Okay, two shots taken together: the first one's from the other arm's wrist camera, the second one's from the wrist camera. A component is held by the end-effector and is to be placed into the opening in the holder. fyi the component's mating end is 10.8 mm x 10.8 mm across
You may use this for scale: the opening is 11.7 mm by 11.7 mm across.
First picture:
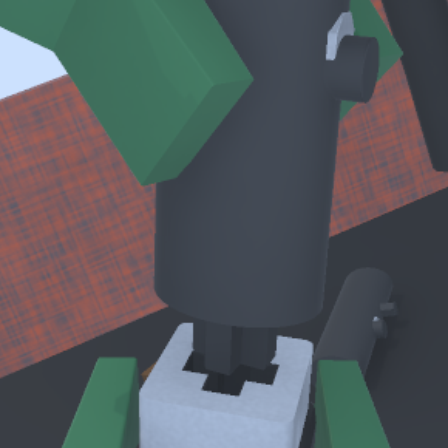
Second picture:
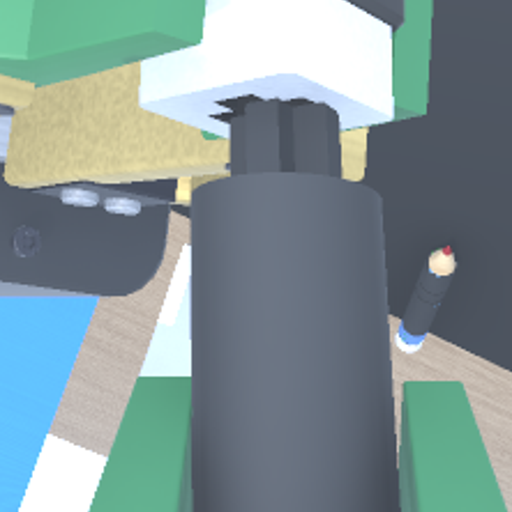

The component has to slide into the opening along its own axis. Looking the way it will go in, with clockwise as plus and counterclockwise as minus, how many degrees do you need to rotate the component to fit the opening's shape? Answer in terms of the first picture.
-11°

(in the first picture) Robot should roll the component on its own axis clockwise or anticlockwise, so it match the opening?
anticlockwise

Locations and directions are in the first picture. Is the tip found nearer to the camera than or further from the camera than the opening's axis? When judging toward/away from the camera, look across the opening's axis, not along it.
Further

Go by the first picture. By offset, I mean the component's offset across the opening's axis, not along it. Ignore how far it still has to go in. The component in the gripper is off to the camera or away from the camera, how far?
Away from the camera, 2 mm.

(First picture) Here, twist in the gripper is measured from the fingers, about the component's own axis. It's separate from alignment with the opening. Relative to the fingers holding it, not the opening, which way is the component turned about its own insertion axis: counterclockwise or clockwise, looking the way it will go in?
Counterclockwise

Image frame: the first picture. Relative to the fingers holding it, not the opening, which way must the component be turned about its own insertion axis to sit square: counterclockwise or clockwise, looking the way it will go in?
Clockwise

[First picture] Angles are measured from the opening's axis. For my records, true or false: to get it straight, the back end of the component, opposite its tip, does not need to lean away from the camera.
True

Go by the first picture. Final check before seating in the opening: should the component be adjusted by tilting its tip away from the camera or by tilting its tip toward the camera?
It should be adjusted by tilting its tip 3° away from the camera.

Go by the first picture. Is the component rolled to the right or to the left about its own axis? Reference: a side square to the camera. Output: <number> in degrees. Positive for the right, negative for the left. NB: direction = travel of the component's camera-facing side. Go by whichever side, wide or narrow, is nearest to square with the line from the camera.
-23
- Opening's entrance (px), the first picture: x=231, y=367
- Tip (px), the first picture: x=233, y=355
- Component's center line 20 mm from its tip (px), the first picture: x=241, y=215
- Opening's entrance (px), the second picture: x=267, y=112
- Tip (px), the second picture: x=283, y=114
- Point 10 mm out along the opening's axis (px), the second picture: x=266, y=206
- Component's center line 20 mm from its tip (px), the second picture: x=290, y=309
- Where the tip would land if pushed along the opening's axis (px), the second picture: x=283, y=108
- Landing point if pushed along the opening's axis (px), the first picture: x=233, y=358

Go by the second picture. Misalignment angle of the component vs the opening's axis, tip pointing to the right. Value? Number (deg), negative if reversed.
-2
